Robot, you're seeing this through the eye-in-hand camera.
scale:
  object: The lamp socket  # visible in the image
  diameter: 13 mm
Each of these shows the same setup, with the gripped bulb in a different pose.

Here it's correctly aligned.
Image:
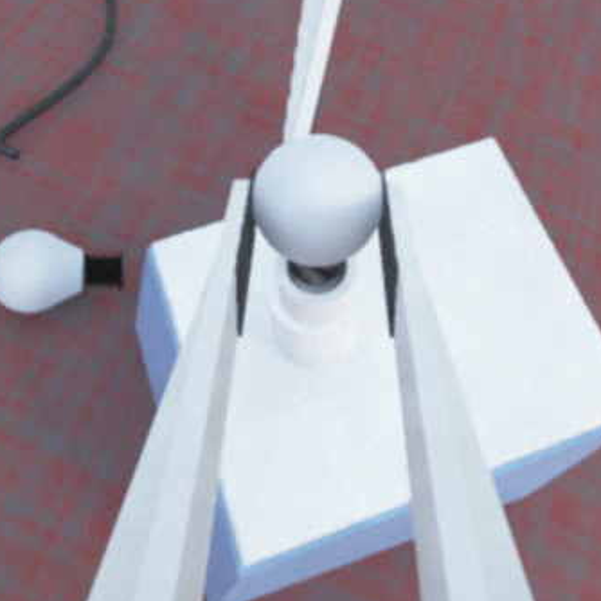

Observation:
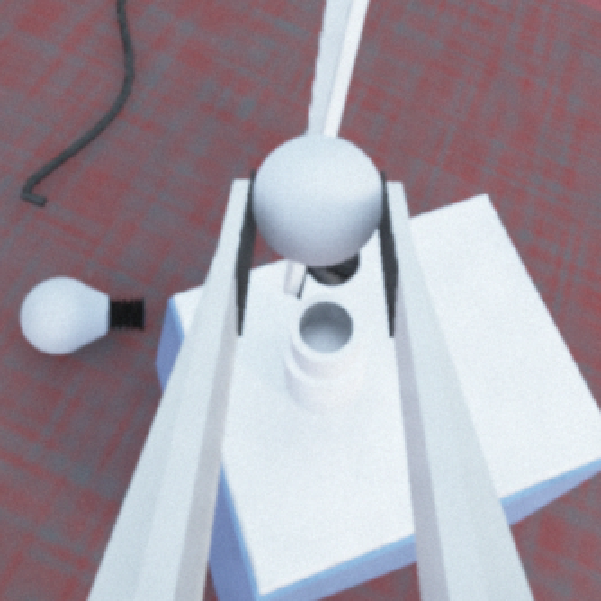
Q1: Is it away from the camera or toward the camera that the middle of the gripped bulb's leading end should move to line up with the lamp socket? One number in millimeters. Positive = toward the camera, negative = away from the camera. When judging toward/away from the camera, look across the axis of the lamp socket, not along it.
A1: 3.1
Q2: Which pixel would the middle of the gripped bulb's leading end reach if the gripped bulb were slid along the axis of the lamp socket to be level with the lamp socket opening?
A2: (330, 314)

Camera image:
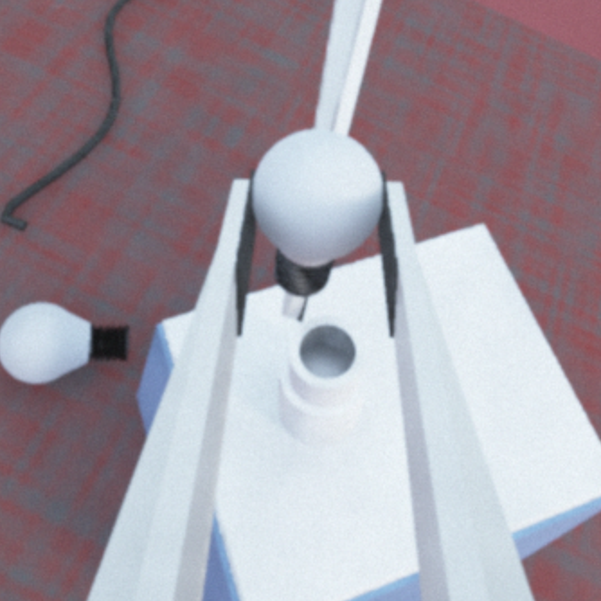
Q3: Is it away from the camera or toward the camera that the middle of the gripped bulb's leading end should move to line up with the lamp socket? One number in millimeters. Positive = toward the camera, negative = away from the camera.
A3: 5.2
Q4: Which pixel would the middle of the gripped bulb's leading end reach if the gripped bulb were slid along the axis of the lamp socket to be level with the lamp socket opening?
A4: (297, 325)

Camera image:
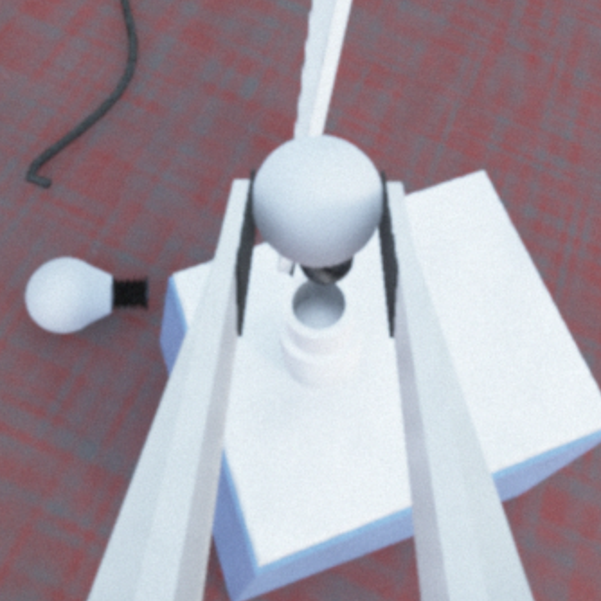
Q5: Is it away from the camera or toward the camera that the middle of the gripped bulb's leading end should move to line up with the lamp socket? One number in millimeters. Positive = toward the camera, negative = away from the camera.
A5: -1.2
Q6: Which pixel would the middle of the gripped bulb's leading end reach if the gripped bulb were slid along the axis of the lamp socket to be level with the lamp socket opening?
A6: (327, 308)
